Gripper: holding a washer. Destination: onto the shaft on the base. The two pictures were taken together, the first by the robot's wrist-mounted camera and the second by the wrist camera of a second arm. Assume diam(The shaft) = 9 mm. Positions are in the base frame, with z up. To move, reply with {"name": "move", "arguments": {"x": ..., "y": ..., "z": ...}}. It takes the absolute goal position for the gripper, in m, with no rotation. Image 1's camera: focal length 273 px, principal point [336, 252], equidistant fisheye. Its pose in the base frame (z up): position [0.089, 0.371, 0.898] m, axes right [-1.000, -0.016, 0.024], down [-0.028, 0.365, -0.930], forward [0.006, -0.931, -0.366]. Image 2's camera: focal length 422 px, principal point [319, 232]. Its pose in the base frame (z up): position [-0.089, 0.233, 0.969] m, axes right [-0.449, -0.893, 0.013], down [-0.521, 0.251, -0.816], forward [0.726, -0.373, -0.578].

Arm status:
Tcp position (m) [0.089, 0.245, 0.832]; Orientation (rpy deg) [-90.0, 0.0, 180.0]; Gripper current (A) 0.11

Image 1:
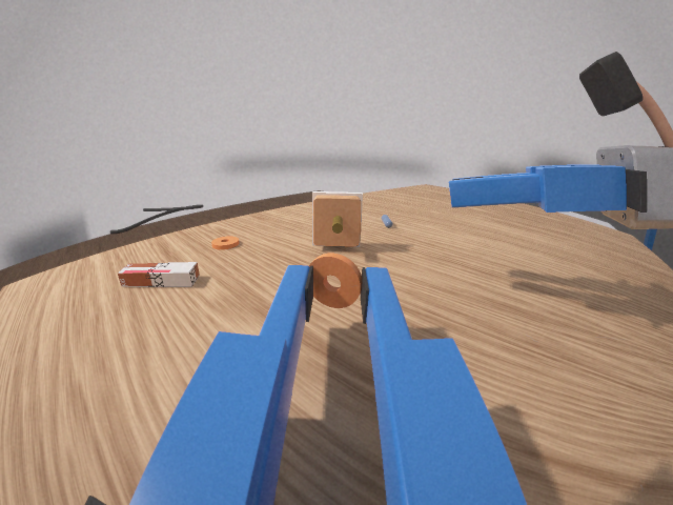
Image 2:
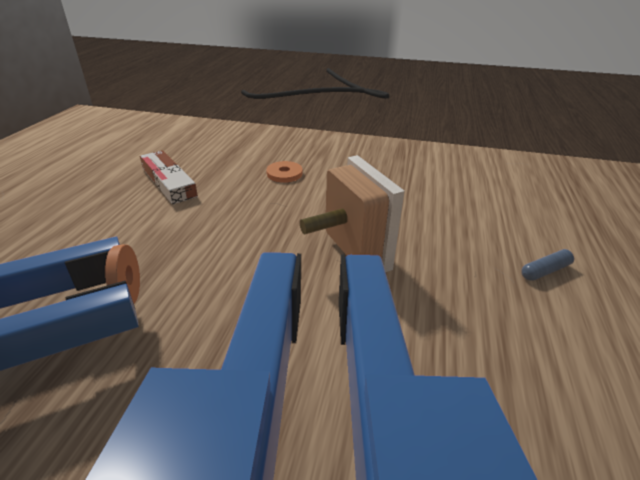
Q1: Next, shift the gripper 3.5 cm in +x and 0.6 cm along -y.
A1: {"name": "move", "arguments": {"x": 0.124, "y": 0.239, "z": 0.832}}
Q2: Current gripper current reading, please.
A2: 0.11 A
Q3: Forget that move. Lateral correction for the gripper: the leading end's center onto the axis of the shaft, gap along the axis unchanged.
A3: {"name": "move", "arguments": {"x": 0.089, "y": 0.245, "z": 0.833}}
